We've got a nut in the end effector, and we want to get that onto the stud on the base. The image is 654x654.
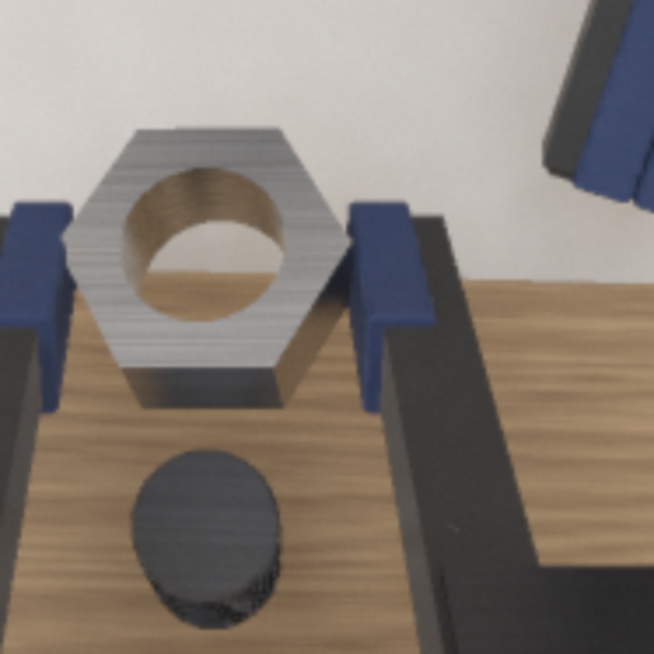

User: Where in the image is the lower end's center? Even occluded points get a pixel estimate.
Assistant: (217, 292)
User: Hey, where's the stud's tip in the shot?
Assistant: (205, 523)
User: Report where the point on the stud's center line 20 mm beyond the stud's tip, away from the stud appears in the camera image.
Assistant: (199, 493)
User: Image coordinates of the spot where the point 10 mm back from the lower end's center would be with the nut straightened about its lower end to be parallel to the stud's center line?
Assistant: (215, 268)
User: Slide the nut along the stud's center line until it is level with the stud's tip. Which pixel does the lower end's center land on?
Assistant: (219, 304)
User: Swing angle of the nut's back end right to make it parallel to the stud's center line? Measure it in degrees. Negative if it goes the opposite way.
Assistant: 4.9
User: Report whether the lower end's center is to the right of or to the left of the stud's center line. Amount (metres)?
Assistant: Right, 0.002 m
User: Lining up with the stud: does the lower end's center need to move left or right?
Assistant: Left
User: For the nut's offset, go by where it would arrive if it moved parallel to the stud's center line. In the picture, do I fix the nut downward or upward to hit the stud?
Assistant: Fix it downward in the picture.
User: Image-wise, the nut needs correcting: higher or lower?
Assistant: Lower
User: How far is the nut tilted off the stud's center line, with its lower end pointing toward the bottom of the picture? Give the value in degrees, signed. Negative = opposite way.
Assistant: 3.5
